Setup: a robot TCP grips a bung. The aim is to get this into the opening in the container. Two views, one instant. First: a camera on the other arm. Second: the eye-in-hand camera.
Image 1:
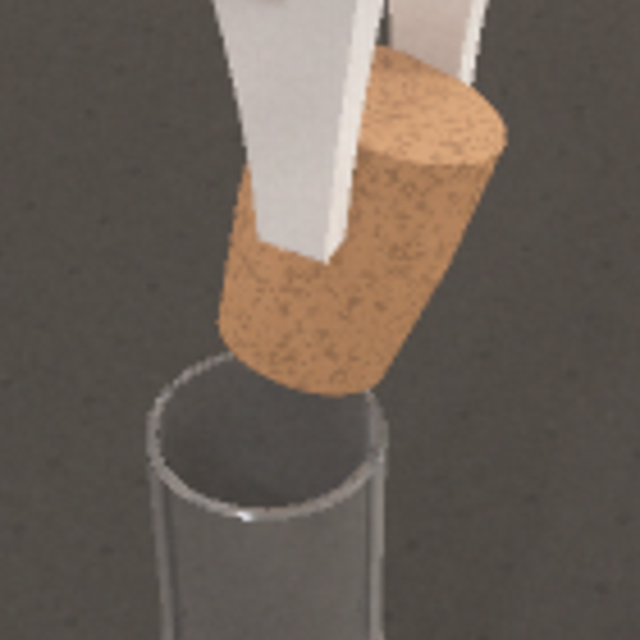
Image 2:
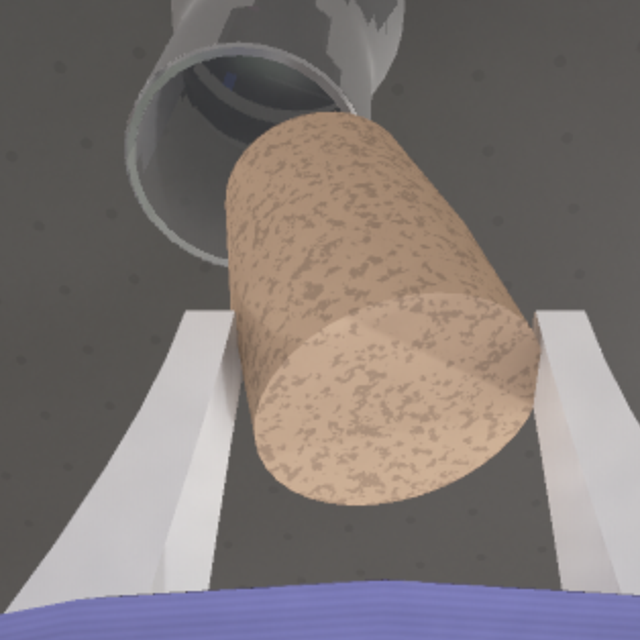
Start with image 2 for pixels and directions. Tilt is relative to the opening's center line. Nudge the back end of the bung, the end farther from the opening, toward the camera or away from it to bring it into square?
Toward the camera
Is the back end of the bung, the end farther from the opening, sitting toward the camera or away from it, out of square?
Away from it
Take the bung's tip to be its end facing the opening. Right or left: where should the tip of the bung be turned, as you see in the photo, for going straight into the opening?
right
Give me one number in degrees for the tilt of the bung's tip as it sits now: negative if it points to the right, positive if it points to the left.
+18°
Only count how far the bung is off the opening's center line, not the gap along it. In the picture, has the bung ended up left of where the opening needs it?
No
